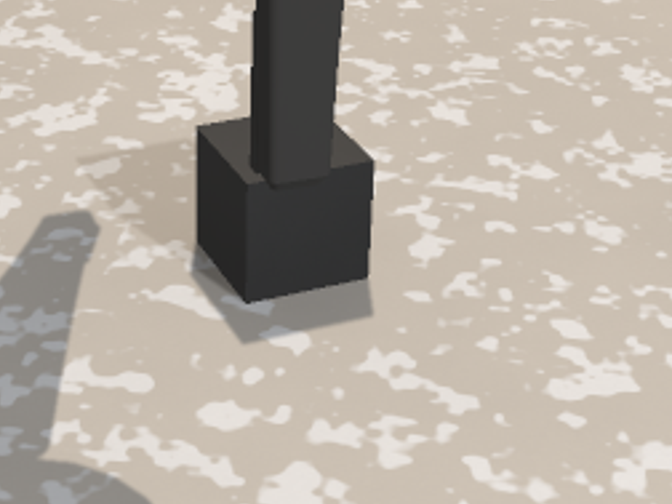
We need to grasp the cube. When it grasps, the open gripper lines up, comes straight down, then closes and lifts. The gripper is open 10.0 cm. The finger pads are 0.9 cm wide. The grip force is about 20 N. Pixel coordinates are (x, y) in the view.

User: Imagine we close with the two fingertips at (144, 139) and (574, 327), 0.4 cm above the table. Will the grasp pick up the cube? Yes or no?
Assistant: No
